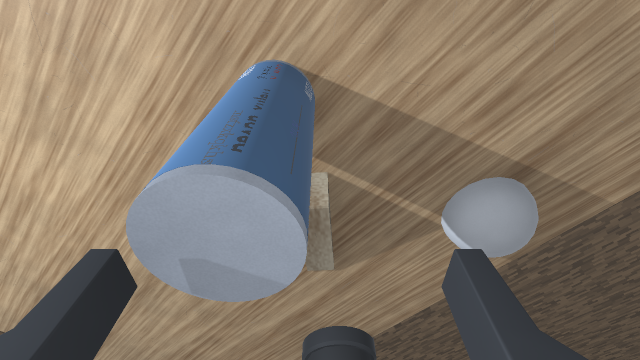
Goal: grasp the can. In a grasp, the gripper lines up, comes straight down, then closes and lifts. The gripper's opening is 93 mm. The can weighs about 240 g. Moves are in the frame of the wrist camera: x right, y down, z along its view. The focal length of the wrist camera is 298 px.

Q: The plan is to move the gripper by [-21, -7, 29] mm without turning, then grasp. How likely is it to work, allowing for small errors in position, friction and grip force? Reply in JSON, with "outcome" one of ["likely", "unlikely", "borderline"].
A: {"outcome": "likely"}
